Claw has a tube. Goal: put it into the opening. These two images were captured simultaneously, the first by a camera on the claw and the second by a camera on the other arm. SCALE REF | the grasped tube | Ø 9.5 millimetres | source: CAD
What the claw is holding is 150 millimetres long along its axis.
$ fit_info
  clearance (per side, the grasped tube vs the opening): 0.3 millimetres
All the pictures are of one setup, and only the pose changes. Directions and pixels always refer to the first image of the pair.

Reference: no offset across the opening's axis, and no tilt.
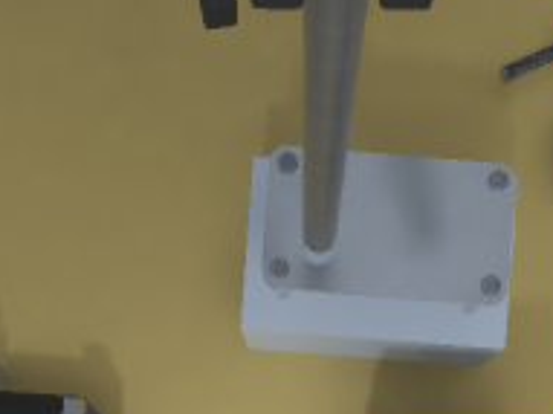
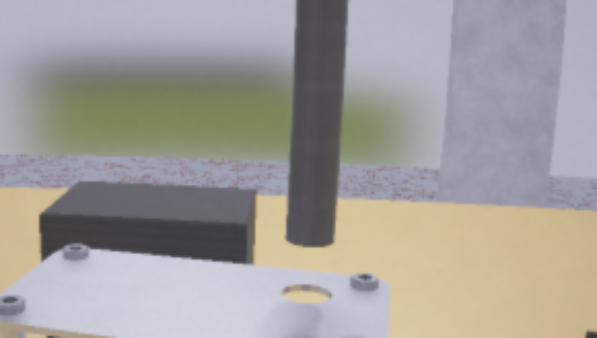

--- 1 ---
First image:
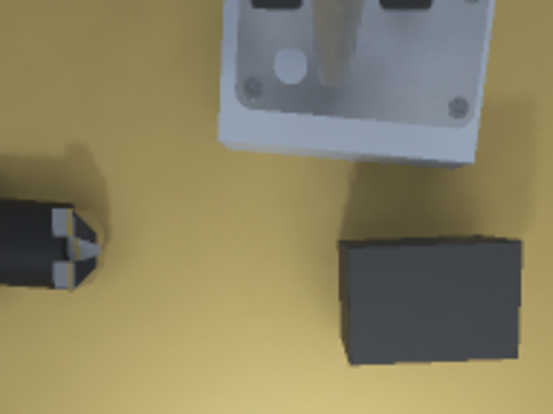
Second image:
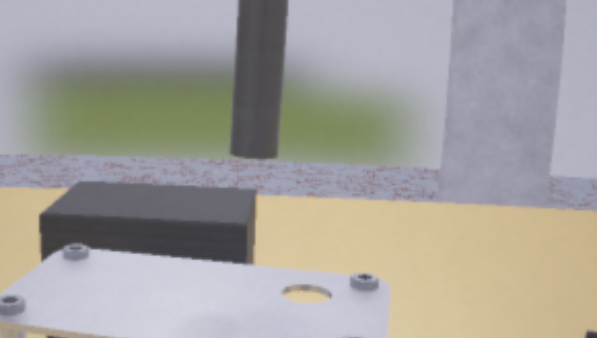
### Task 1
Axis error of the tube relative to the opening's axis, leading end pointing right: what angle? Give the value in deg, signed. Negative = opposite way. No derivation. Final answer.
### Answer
+2

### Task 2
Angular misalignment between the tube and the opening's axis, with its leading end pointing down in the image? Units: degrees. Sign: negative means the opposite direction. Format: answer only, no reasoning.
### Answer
-1
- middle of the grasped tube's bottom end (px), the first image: (333, 69)
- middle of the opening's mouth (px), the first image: (290, 65)
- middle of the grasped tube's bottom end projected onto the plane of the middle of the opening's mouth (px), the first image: (330, 83)

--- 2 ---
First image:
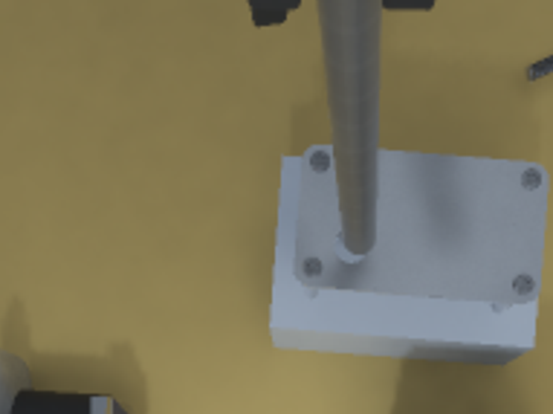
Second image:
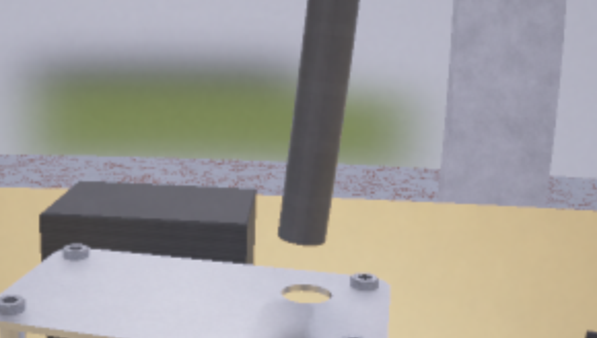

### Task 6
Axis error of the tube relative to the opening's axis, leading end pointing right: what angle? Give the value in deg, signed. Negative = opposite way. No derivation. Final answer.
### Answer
+5
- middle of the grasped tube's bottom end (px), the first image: (359, 238)
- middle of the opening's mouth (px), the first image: (351, 245)
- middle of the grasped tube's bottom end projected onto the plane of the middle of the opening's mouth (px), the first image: (356, 249)

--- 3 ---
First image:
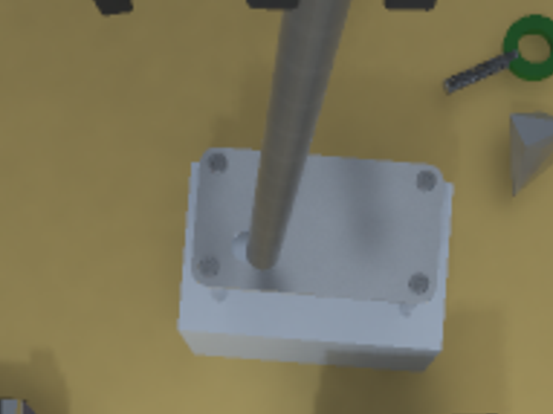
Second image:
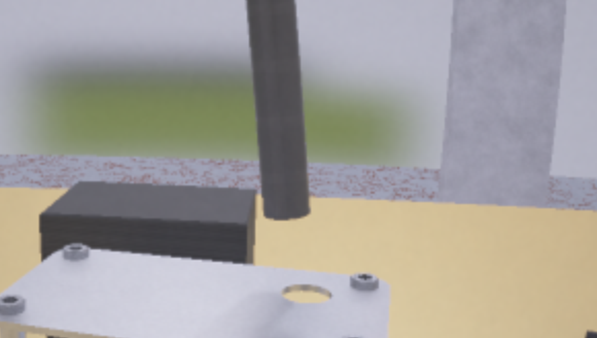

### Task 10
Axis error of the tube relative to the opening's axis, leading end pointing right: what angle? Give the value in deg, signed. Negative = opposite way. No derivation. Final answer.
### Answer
-7

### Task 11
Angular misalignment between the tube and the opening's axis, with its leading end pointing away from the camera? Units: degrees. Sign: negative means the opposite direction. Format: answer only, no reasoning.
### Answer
+1
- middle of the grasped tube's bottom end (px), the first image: (262, 253)
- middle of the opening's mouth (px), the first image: (247, 246)
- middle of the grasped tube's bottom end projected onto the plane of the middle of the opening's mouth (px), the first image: (264, 268)

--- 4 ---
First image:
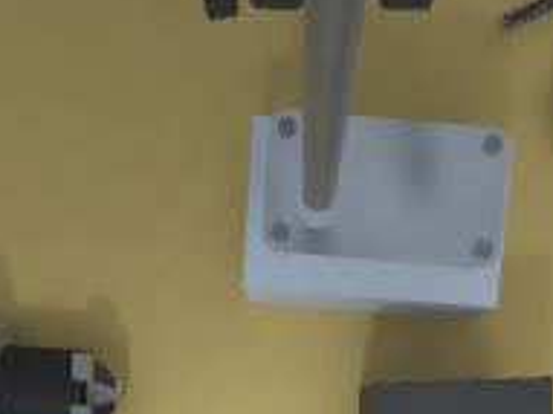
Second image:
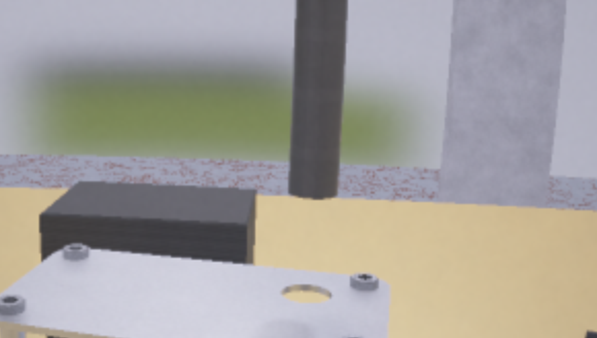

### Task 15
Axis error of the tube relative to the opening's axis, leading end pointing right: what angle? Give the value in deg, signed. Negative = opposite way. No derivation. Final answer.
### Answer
0

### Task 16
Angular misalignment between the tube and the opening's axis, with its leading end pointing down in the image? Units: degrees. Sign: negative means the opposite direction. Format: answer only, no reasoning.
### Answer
0
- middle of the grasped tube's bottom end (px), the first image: (318, 194)
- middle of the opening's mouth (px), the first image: (317, 211)
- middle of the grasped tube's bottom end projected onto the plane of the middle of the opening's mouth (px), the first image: (317, 211)

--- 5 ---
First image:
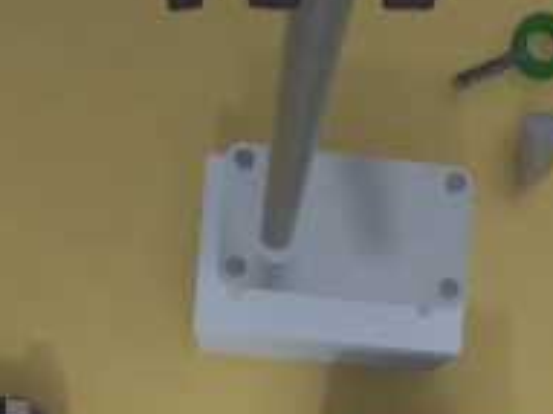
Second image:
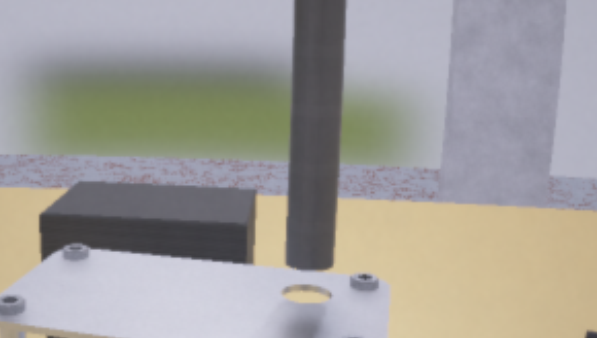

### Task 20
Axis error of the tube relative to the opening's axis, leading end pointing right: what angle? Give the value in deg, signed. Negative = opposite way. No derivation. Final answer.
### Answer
-1

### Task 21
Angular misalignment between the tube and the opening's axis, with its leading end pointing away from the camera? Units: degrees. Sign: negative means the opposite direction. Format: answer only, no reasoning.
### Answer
+1
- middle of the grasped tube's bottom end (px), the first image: (276, 233)
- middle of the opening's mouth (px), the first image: (275, 246)
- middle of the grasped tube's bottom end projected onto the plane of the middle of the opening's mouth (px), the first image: (275, 240)
